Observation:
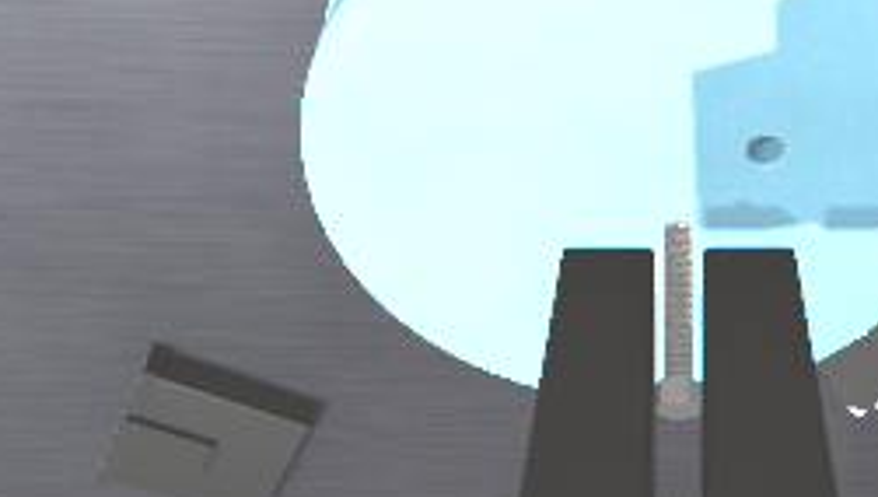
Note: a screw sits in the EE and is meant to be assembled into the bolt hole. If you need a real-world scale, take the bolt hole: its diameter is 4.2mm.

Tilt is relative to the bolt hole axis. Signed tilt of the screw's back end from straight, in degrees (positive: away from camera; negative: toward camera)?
+18°
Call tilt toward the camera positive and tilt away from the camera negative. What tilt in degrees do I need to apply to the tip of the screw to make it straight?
-18°
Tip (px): (677, 227)
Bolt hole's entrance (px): (765, 152)
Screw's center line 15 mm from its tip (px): (678, 352)
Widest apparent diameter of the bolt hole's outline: 36 px
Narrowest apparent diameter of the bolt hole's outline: 28 px
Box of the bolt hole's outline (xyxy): [747, 138, 783, 166]
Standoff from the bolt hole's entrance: 14 mm
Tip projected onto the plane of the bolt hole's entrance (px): (677, 145)
